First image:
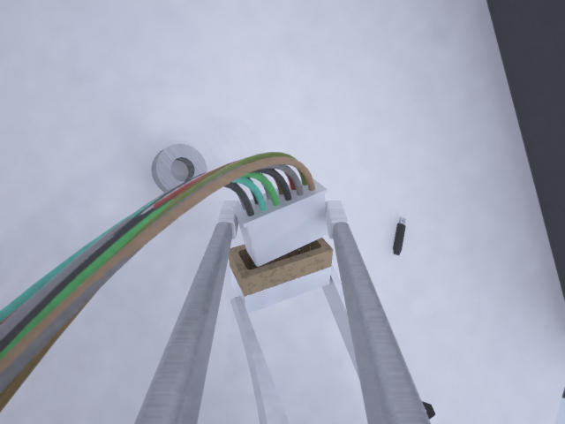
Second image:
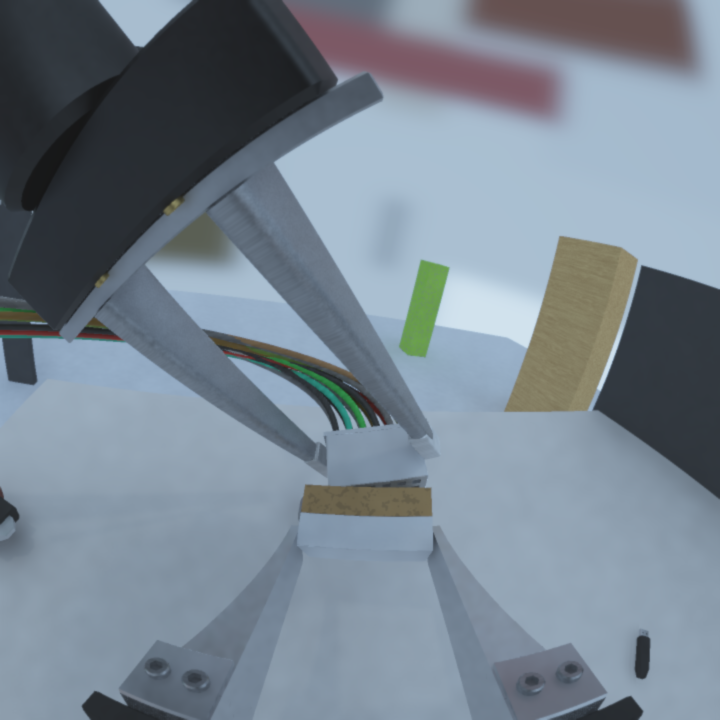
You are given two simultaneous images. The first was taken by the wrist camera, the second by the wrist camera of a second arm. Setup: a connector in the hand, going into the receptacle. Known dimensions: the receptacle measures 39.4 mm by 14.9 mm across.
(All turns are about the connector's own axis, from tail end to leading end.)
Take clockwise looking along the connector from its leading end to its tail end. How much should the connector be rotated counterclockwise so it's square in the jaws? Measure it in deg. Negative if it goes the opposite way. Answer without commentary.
26
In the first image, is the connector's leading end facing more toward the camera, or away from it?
Away
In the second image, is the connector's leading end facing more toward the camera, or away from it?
Toward
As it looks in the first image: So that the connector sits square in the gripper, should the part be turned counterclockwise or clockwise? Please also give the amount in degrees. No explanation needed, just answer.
Clockwise, 26°
